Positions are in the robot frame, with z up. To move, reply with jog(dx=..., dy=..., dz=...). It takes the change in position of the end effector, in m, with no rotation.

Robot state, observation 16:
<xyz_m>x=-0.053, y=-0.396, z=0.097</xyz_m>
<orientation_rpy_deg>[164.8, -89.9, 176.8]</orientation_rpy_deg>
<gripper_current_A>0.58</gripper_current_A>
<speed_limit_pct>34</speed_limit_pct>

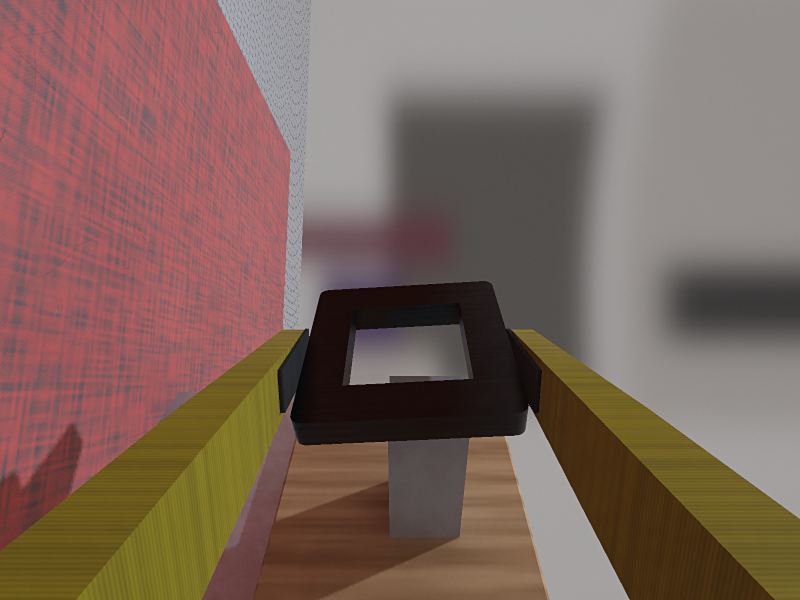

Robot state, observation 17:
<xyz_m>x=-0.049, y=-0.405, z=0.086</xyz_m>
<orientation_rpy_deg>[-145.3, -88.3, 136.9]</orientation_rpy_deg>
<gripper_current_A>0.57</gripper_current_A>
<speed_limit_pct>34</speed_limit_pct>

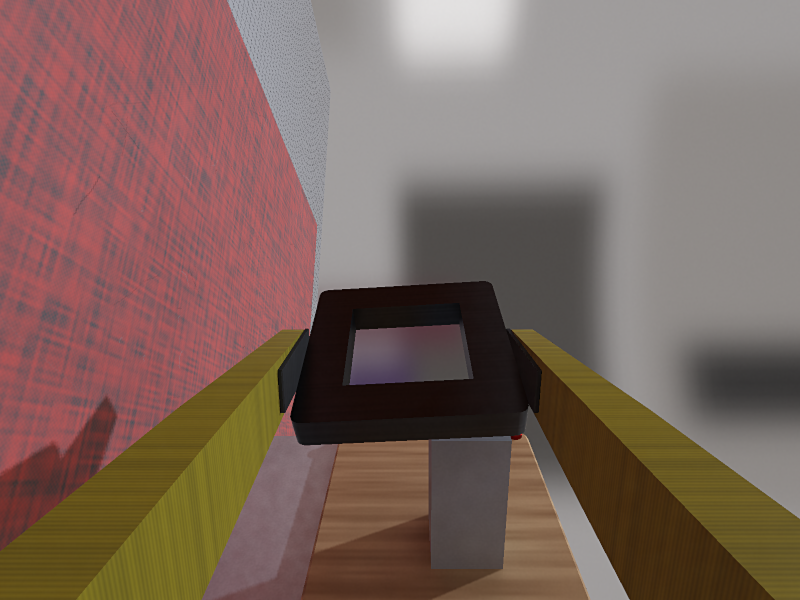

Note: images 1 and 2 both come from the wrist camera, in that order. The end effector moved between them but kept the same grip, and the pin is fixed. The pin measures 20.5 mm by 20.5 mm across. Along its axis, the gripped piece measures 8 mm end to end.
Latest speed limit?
34%
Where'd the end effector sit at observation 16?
x=-0.053, y=-0.396, z=0.097
